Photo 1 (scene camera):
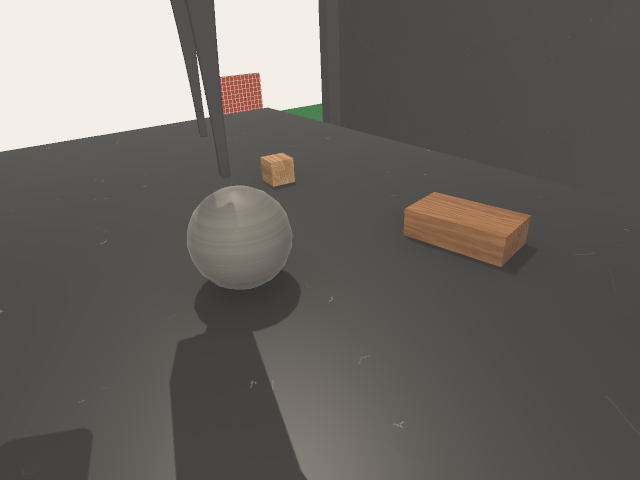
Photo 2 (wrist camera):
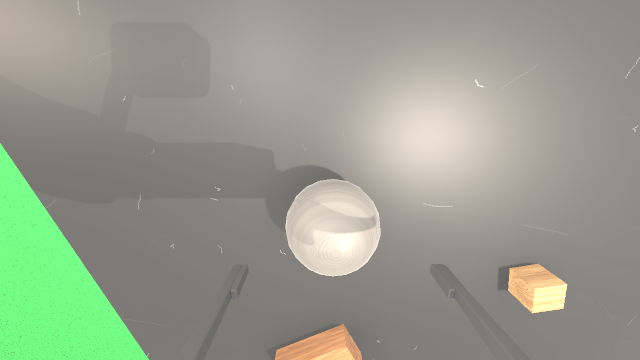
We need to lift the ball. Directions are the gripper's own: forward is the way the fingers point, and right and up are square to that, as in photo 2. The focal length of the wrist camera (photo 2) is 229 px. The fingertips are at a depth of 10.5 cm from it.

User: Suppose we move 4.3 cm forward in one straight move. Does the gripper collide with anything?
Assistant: No

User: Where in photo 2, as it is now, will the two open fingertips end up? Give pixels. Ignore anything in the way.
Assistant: [268, 223] and [398, 223]
